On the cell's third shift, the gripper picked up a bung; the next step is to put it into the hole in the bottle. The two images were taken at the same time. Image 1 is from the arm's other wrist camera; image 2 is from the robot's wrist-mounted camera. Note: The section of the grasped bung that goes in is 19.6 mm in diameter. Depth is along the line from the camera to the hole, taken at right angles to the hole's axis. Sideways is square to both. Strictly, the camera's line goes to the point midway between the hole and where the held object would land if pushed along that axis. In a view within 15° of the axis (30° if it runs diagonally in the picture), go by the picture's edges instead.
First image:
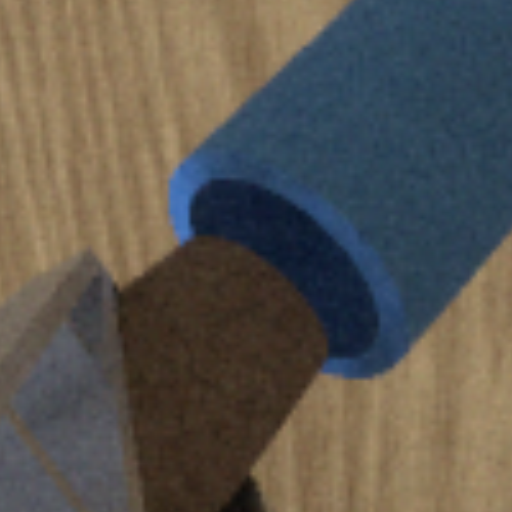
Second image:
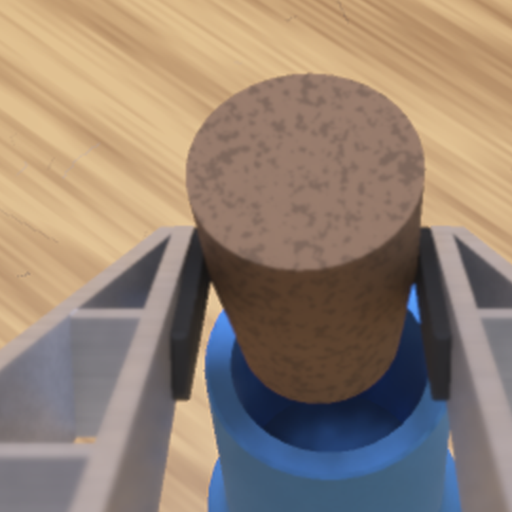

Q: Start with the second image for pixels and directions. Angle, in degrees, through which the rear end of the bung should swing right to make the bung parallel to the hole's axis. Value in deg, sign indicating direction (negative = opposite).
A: +1
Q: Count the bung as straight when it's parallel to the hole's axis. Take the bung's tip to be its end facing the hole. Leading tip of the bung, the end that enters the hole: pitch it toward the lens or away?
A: Away
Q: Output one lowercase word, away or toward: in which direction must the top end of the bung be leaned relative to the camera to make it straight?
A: toward
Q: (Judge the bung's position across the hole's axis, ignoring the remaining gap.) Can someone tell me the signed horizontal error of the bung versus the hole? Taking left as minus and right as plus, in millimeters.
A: -0.9 mm
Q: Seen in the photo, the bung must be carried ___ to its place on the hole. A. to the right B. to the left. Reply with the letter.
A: A
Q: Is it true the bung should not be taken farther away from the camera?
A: Yes
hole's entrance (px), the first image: (281, 271)
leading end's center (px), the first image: (252, 305)
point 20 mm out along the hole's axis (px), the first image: (130, 422)
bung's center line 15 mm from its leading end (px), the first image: (139, 421)
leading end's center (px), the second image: (320, 332)
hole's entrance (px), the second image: (330, 360)
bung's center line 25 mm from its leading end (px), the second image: (307, 192)
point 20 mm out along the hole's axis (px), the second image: (326, 261)
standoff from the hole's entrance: 0.35 cm
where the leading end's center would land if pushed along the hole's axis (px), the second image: (320, 348)
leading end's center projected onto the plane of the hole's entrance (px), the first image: (277, 280)
